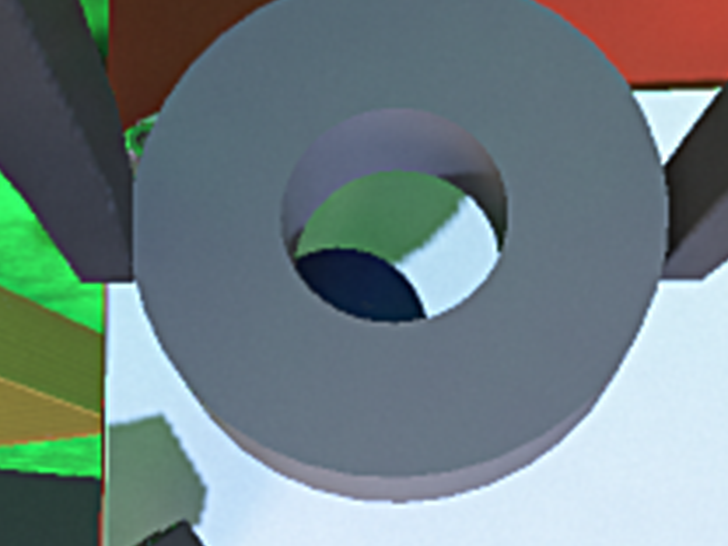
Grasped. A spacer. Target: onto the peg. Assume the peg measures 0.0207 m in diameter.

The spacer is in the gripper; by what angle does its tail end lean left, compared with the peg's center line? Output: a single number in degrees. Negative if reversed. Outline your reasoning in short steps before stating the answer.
Leading end at (396, 266)
10 mm back along its center line: (394, 231)
If it were straight, that would be at (398, 231)
The difference has a component of 3.8 px left
At about 10.15 px/mm, that's 3.8 / 10.15 = 0.4 mm
Its tail end leans asin(0.4 / 10) = 2° that way, so its leading end points right
So: 2
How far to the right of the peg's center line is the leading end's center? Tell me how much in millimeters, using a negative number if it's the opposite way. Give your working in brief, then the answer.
Leading end at (396, 266), peg at (337, 333)
Gap along the axis ≈ 11.5 mm
Pushed straight on, it lands at (394, 300)
Its miss has a component of 56.5 px right
Scale that way ≈ 8.73 px/mm
Offset = 56.5 / 8.73 = 6.5 mm
So: 6.5
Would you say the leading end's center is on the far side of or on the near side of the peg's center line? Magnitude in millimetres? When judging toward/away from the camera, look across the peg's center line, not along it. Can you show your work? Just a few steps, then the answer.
Leading end at (396, 266), peg at (337, 333)
Gap along the axis ≈ 11.5 mm
Pushed straight on, it lands at (394, 300)
Its miss has a component of 32.4 px to the far side
Scale that way ≈ 8.38 px/mm
Offset = 32.4 / 8.38 = 3.9 mm
So: 3.9 mm to the far side
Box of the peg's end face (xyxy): [248, 248, 427, 420]
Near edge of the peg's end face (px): (338, 421)
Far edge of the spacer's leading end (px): (393, 44)
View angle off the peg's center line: 17°
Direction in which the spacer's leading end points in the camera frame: [0.10, 0.18, 0.98]
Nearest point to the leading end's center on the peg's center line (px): (335, 302)
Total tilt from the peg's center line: 2°
